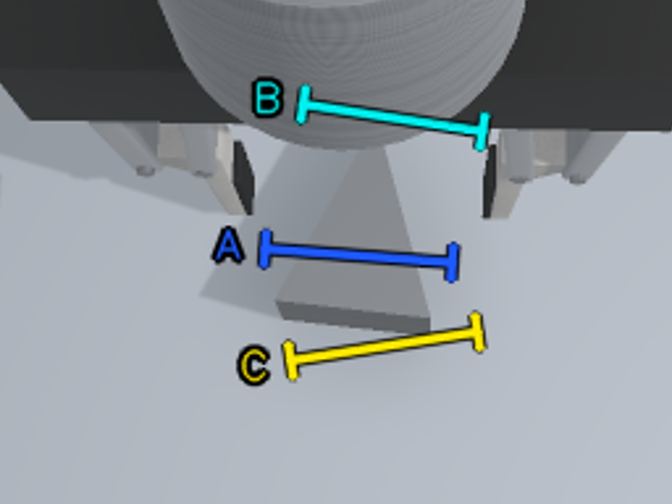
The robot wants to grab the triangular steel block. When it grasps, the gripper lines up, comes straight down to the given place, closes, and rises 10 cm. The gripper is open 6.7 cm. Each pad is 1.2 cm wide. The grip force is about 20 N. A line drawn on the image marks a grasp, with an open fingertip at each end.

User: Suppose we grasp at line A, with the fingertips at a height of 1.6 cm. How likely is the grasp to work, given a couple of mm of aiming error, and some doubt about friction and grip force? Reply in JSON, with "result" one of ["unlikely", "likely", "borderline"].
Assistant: {"result": "likely"}
